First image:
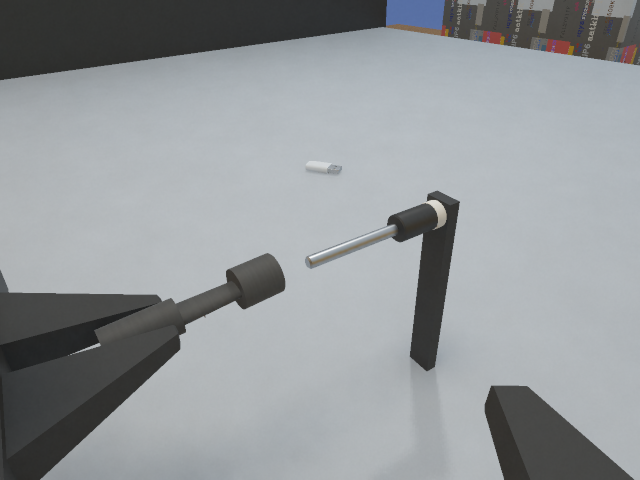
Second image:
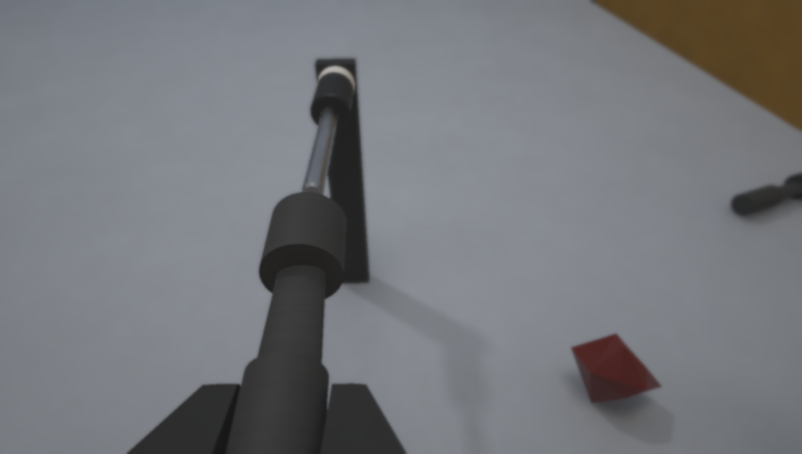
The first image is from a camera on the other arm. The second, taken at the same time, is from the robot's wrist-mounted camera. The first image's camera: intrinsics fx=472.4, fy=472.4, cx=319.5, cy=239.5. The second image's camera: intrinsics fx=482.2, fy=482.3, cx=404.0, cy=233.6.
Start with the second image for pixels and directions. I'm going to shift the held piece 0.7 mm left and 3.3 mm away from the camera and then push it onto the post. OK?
Not yet. Tilt the held piece's tail end 2 degrees left, pivoting on its leading end. Then make that move, and slide it straight on.
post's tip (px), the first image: [307, 263]
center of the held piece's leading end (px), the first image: [274, 272]
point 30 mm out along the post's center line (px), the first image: [239, 289]
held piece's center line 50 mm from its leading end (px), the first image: [146, 329]
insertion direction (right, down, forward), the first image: [0.83, -0.31, 0.46]
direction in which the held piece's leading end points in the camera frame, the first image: [0.81, -0.35, 0.46]
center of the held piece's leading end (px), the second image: [309, 221]
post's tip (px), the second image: [312, 193]
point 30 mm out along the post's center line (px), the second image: [293, 276]
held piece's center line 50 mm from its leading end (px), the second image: [277, 446]
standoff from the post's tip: 15.6 mm
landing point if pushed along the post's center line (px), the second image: [317, 182]
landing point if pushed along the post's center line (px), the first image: [309, 259]

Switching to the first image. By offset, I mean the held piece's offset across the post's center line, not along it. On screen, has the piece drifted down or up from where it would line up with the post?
Up

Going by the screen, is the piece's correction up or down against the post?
The correction is down on the screen.
